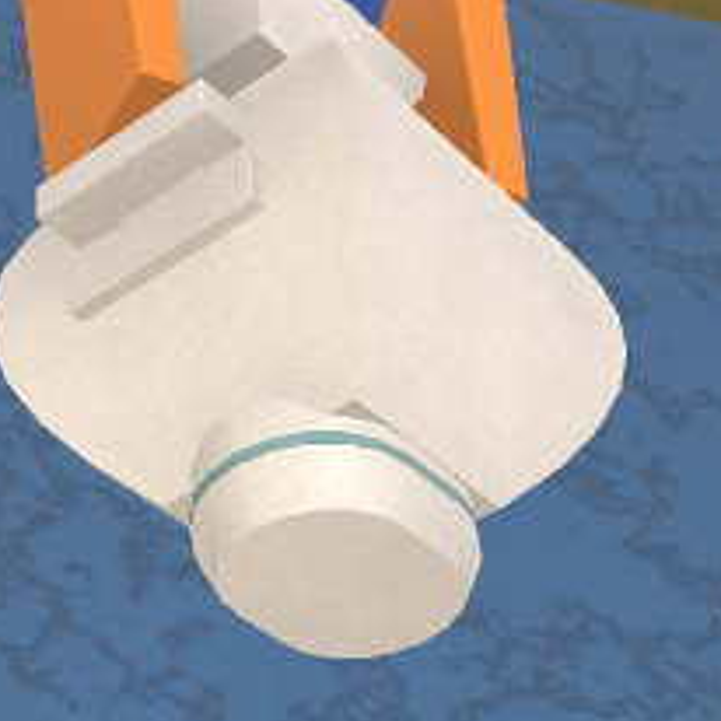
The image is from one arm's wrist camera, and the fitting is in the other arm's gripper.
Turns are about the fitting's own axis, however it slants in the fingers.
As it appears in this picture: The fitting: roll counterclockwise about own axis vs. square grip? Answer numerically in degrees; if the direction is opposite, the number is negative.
-23

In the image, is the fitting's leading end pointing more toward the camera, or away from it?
toward
